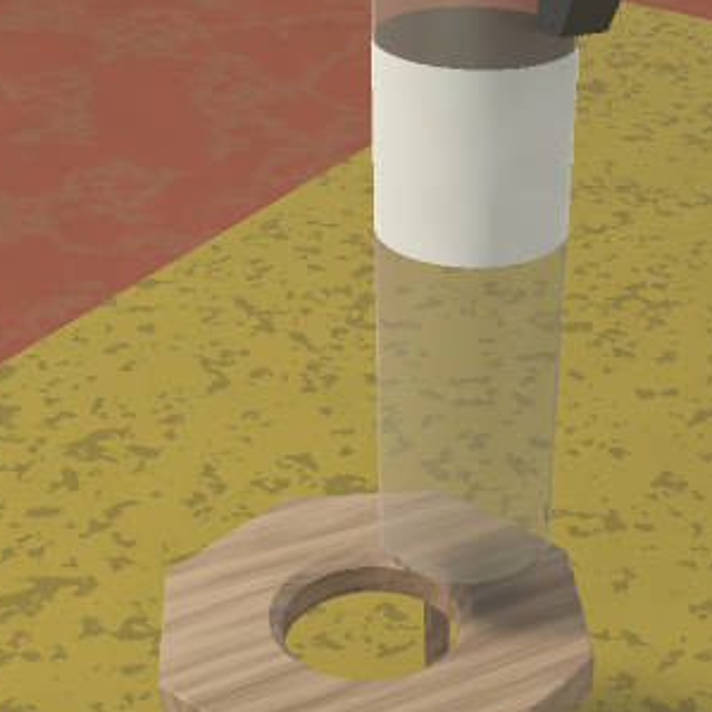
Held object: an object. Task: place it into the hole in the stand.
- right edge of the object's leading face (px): (540, 538)
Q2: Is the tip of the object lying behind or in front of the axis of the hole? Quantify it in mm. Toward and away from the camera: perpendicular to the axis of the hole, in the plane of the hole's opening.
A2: behind, 5.9 mm
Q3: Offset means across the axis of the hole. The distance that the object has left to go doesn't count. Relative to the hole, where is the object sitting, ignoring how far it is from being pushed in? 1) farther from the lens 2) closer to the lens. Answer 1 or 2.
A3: 1
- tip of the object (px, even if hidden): (464, 538)
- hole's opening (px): (371, 612)
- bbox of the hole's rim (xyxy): [280, 558, 460, 671]
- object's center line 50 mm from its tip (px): (470, 266)
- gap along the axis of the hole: 11.0 mm
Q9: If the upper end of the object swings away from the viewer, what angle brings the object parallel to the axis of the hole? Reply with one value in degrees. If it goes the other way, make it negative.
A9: -2
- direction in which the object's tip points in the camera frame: [-0.03, 0.82, 0.58]
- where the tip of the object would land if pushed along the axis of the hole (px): (464, 589)
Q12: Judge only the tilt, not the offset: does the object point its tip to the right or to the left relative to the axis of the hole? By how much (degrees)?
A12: left, 1°
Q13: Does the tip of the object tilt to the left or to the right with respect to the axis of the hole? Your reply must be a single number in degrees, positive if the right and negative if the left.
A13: -1
